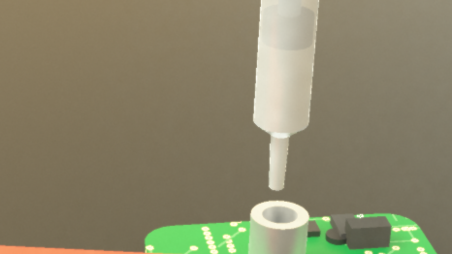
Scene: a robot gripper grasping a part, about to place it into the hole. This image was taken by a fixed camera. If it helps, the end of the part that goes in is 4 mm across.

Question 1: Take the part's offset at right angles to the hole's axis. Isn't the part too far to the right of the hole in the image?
No
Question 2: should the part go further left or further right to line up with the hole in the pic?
further right
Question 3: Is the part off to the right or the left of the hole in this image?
The left
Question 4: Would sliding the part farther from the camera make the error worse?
No
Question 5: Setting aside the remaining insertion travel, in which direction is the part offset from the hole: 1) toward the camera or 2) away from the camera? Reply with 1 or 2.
1
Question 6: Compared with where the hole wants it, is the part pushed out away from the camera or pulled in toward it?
Pulled in
